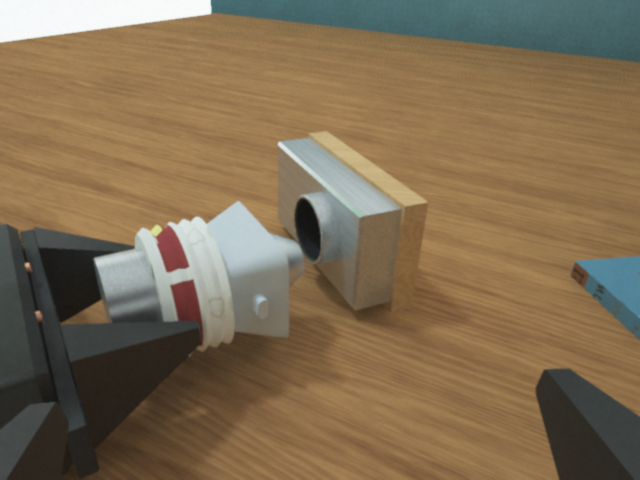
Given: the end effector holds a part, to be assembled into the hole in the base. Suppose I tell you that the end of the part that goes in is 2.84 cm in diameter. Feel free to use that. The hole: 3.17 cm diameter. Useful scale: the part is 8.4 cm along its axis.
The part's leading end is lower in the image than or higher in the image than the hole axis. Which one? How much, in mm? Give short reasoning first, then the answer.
Tip at (296, 257), hole at (307, 230)
Gap along the axis ≈ 16.1 mm
Pushed straight in, it lands at (327, 251)
Its miss has a component of 24.7 px toward the bottom of the picture
Scale that way ≈ 2.01 px/mm
Offset = 24.7 / 2.01 = 12.3 mm
Answer: lower, 12.3 mm
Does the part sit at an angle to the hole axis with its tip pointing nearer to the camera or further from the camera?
further
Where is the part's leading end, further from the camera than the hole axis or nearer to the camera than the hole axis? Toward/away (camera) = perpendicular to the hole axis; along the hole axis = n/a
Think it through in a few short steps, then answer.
Tip at (296, 257), hole at (307, 230)
Gap along the axis ≈ 16.1 mm
Pushed straight in, it lands at (327, 251)
Its miss has a component of 15.2 px nearer to the camera
Scale that way ≈ 0.77 px/mm
Offset = 15.2 / 0.77 = 19.7 mm
Answer: nearer
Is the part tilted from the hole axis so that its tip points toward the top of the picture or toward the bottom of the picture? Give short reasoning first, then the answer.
Tip at (296, 257)
50 mm back along its center line: (191, 285)
If it were straight, that would be at (189, 280)
The difference has a component of 5.1 px toward the bottom of the picture
At about 2.33 px/mm, that's 5.1 / 2.33 = 2.2 mm
Its back end leans asin(2.2 / 50) = 3° that way, so its tip points toward the top of the picture
Answer: up
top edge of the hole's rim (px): (301, 200)
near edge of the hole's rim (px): (318, 227)
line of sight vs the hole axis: 68 degrees
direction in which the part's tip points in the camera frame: [0.87, -0.22, 0.43]
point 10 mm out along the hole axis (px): (289, 233)
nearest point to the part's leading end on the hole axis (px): (278, 235)
